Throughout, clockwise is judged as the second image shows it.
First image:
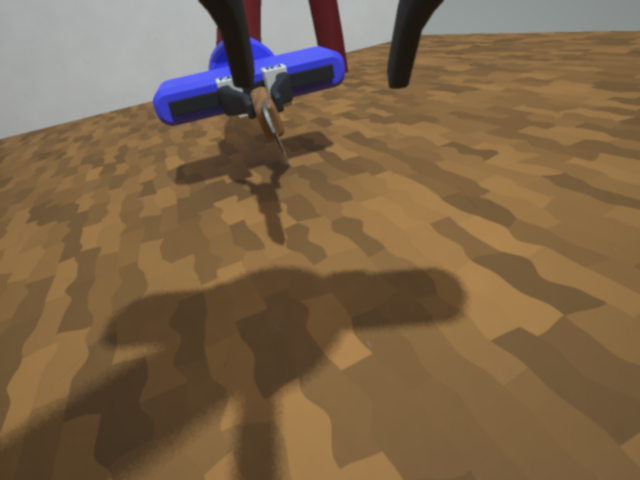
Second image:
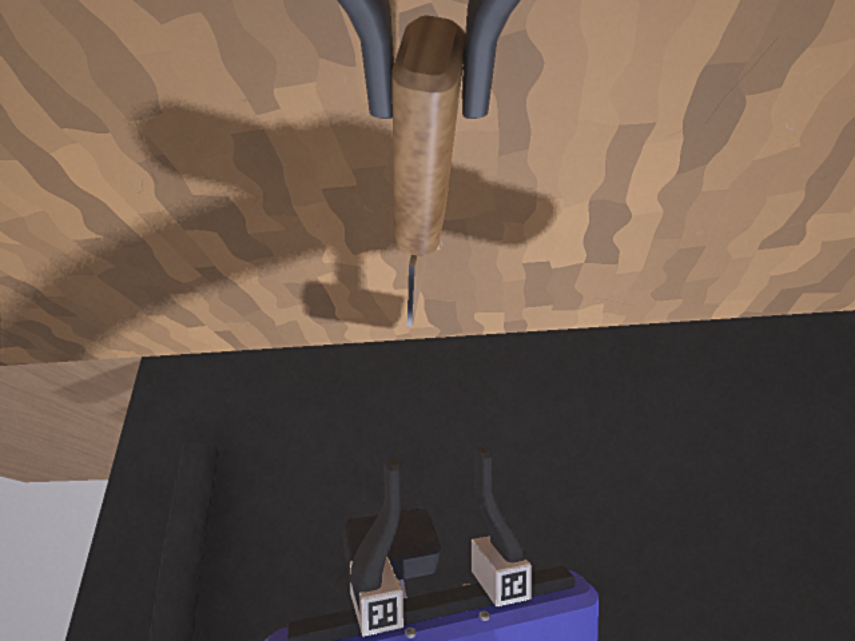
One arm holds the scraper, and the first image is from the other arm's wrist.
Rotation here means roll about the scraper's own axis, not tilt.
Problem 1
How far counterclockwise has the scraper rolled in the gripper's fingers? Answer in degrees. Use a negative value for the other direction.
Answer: -10
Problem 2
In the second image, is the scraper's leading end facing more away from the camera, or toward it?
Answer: Away
